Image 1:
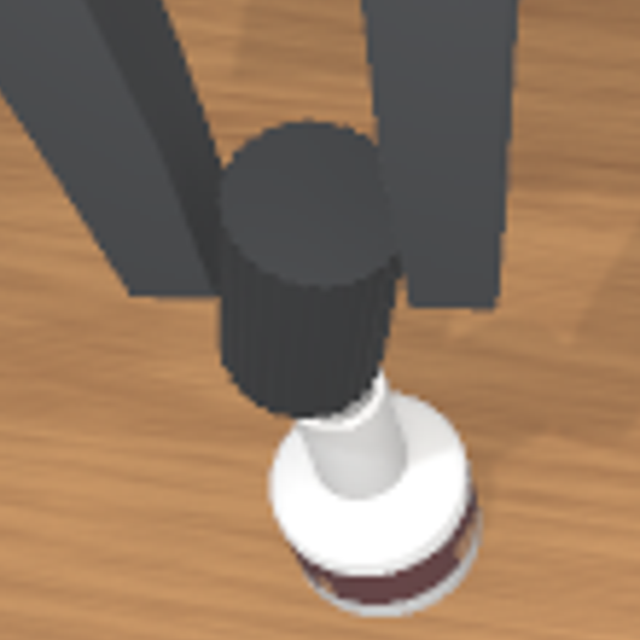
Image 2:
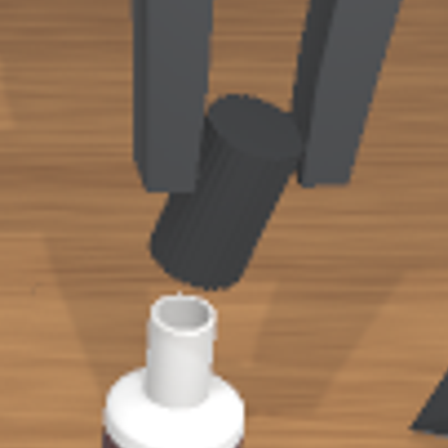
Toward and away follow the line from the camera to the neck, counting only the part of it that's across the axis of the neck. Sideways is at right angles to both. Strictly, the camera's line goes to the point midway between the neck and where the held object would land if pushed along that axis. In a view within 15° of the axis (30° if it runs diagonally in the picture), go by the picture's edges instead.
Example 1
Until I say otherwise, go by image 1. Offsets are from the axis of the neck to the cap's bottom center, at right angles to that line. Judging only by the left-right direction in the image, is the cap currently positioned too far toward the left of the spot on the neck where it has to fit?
Yes

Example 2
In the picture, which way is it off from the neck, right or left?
left

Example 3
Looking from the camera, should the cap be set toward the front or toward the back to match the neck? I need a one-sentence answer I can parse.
It should be set toward the back.

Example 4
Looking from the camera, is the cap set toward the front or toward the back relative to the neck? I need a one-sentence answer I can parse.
It is set toward the front.

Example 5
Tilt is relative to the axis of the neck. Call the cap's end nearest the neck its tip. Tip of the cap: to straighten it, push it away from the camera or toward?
Toward

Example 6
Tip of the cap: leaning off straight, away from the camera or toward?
Away

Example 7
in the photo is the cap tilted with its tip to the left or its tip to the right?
left

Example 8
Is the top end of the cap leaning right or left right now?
Right
